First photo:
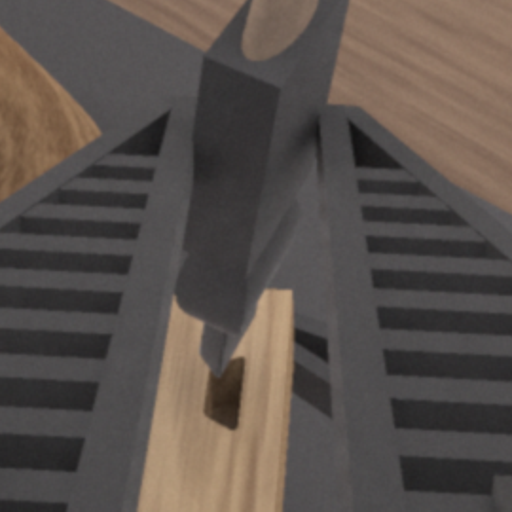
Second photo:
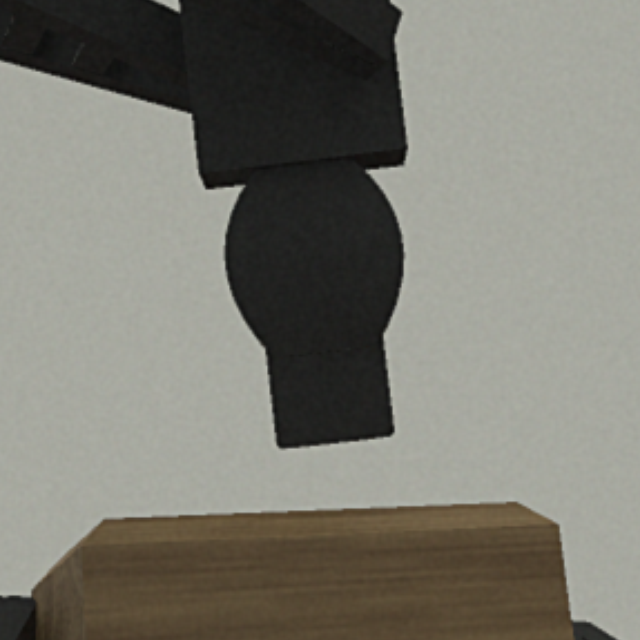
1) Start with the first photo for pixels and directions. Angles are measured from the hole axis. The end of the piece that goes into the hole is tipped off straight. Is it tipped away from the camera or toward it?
away

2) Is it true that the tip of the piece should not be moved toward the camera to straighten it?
No

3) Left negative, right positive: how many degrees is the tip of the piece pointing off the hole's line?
-8°

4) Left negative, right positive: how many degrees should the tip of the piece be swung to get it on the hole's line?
8°

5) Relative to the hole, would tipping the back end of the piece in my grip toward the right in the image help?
No

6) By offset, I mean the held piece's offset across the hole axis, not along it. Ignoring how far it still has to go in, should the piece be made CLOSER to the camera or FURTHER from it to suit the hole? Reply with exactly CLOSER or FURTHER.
CLOSER

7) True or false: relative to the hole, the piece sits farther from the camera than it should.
True

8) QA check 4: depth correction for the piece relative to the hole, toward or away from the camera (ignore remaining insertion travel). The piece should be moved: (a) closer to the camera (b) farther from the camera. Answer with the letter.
a

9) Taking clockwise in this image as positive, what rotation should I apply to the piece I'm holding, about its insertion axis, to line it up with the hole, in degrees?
-20°
